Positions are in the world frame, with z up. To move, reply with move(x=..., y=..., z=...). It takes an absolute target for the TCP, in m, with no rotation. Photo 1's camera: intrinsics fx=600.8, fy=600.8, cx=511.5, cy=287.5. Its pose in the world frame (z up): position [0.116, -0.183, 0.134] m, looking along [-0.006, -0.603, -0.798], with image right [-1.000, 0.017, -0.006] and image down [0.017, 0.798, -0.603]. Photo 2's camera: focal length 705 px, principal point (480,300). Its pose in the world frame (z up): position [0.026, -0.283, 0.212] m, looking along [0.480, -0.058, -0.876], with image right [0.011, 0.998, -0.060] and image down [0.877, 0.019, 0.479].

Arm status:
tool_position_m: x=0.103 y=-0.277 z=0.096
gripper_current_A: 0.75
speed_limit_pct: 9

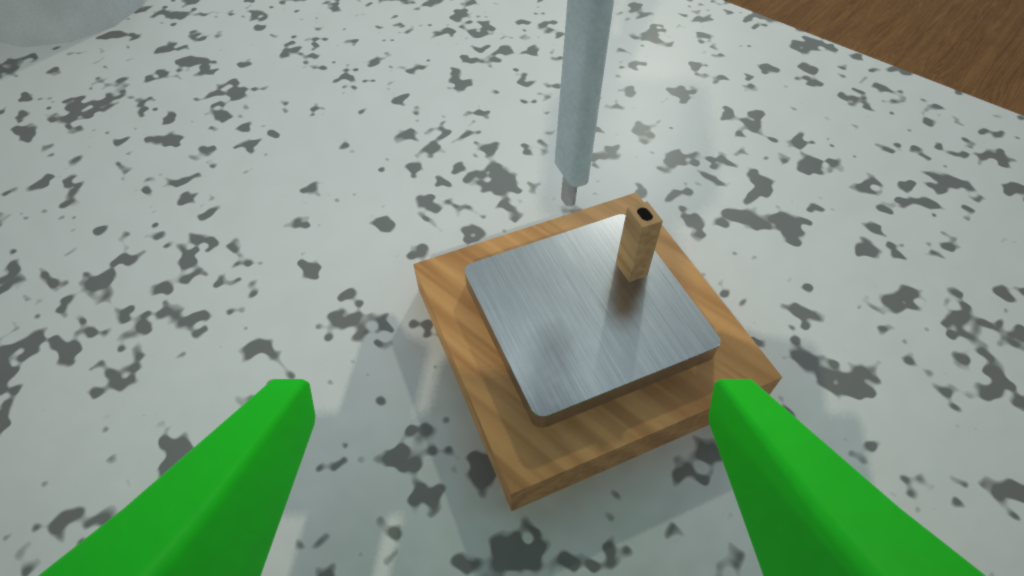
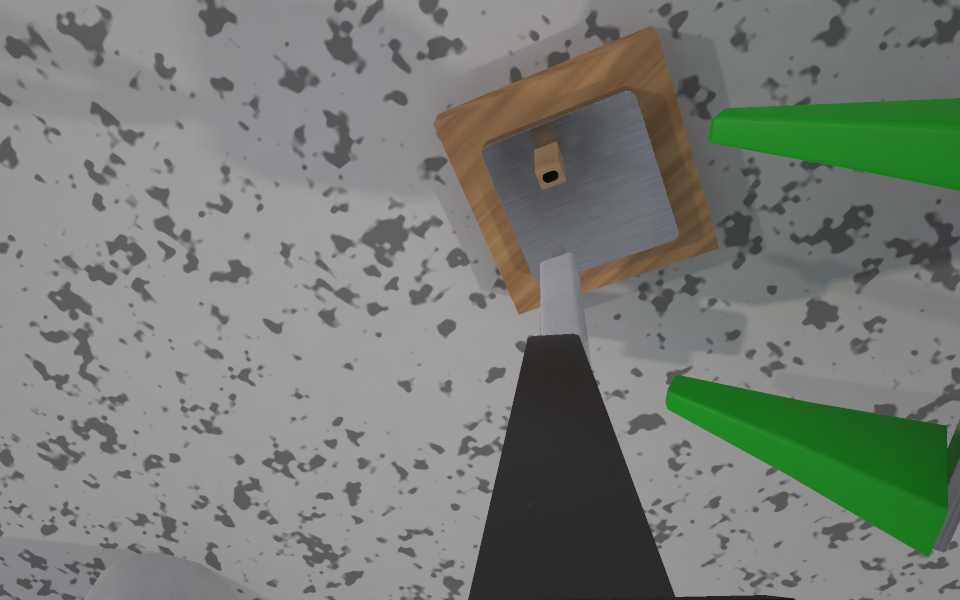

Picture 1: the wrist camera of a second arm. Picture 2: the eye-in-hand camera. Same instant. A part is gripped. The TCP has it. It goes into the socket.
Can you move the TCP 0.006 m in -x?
move(x=0.097, y=-0.277, z=0.096)
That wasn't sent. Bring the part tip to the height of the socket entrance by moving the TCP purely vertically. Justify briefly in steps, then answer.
Now at x=0.103 y=-0.277 z=0.096
Move by x=0.000 y=0.000 z=-0.007
x: 0.103 + 0.000 = 0.103
y: -0.277 + 0.000 = -0.277
z: 0.096 - 0.007 = 0.089
=> move(x=0.103, y=-0.277, z=0.089)
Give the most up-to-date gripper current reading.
0.75 A
